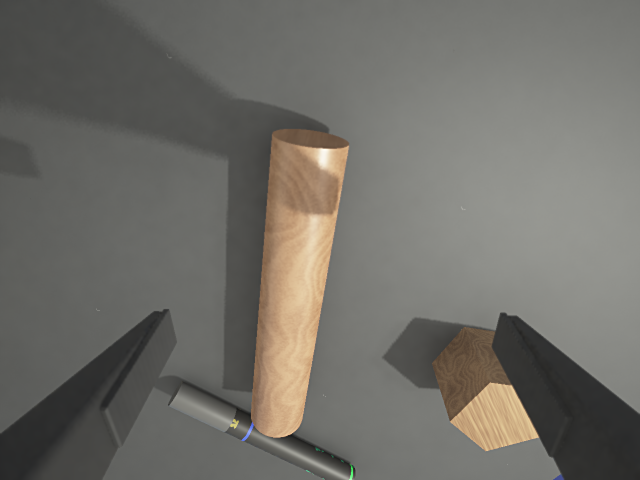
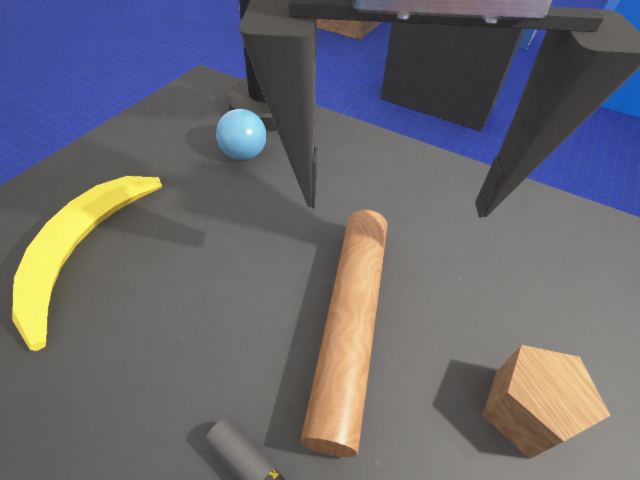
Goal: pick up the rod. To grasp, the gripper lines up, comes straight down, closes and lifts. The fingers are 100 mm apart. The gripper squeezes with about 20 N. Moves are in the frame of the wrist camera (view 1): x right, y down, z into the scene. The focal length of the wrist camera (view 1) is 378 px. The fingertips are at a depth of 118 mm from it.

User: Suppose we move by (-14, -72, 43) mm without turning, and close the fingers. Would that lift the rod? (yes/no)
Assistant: yes
